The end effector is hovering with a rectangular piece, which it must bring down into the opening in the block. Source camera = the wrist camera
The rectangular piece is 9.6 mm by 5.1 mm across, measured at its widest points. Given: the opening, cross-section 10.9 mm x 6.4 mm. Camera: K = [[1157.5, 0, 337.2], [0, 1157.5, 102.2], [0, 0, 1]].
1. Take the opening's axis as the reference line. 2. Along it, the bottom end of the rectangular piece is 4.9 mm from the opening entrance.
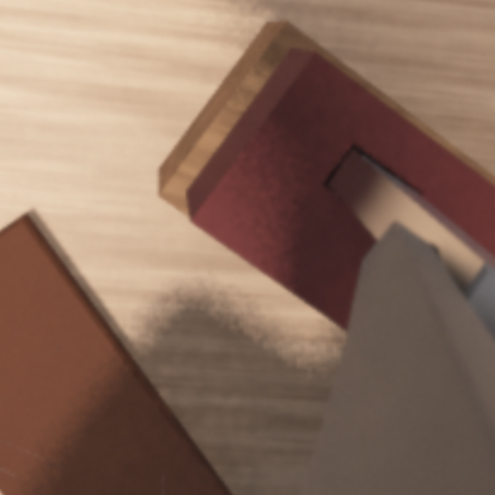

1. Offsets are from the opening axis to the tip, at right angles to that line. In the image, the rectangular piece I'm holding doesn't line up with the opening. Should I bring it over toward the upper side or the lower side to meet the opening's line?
lower
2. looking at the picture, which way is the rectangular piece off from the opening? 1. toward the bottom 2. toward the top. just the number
2
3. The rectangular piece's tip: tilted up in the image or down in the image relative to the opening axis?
Up
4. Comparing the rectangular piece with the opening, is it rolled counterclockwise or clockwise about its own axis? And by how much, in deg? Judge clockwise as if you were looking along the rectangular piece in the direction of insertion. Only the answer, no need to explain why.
Counterclockwise, 2 degrees
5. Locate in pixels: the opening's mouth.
[373, 189]
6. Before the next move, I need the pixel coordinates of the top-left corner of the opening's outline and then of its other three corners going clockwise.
[353, 143], [421, 193], [392, 234], [323, 184]
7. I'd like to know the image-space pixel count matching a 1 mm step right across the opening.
7.8
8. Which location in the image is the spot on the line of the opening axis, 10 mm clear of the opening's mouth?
[388, 200]
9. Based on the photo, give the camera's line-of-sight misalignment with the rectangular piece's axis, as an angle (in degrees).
17 degrees
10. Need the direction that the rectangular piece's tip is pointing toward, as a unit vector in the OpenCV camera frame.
[-0.18, -0.13, 0.97]
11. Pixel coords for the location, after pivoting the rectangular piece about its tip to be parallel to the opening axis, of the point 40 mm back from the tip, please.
[454, 249]
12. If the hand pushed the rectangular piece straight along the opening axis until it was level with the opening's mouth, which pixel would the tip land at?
[364, 182]
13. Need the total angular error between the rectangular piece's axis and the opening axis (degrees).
4 degrees
